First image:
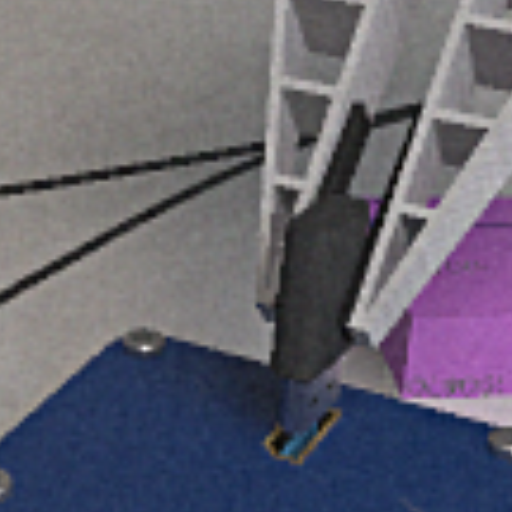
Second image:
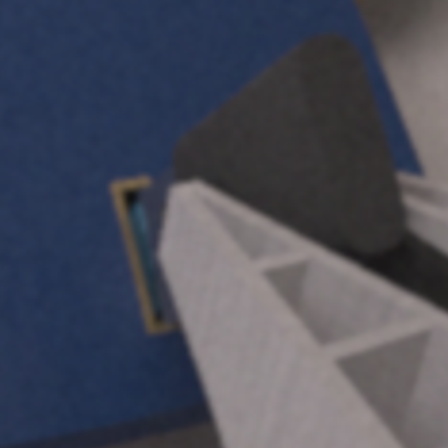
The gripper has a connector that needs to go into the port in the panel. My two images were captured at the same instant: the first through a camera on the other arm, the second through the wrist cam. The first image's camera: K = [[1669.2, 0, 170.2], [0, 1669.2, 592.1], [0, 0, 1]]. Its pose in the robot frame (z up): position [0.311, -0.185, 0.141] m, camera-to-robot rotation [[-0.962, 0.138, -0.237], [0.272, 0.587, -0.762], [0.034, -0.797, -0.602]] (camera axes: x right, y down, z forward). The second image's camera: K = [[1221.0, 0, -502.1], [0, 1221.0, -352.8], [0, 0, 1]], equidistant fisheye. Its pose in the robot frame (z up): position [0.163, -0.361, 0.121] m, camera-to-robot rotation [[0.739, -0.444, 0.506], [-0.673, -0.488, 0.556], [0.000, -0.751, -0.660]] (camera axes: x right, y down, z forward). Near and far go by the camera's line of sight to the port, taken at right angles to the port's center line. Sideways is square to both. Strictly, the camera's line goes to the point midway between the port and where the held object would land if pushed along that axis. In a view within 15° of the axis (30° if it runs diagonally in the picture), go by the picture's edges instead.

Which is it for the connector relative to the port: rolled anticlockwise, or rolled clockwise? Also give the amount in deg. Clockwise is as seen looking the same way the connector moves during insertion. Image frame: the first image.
0°
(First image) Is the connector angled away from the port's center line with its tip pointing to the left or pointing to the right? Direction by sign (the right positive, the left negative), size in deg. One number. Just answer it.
-1
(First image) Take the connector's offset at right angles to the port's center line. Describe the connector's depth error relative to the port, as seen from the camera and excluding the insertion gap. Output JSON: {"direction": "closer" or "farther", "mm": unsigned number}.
{"direction": "farther", "mm": 1.1}
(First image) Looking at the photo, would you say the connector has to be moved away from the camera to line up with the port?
No
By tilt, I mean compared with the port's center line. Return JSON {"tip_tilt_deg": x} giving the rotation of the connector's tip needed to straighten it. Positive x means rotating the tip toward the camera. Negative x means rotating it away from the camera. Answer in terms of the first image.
{"tip_tilt_deg": -7}
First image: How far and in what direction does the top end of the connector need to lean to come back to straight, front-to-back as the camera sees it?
7° toward the camera
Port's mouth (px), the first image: (300, 431)
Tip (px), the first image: (304, 416)
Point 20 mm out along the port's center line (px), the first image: (311, 307)
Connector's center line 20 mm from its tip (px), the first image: (320, 285)
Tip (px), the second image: (170, 255)
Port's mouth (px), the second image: (159, 251)
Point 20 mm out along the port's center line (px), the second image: (257, 160)
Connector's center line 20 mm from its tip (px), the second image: (282, 186)
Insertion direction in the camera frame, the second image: [0.00, 0.75, 0.66]
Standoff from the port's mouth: 1.9 mm
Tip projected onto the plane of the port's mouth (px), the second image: (161, 262)
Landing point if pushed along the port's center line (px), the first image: (303, 427)
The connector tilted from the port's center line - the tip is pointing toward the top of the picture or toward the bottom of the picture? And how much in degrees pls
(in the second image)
6° up
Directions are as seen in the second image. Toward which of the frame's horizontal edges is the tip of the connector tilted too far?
Toward the top edge
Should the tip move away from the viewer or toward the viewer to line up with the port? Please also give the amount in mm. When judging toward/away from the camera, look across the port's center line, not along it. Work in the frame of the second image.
0.6 mm away
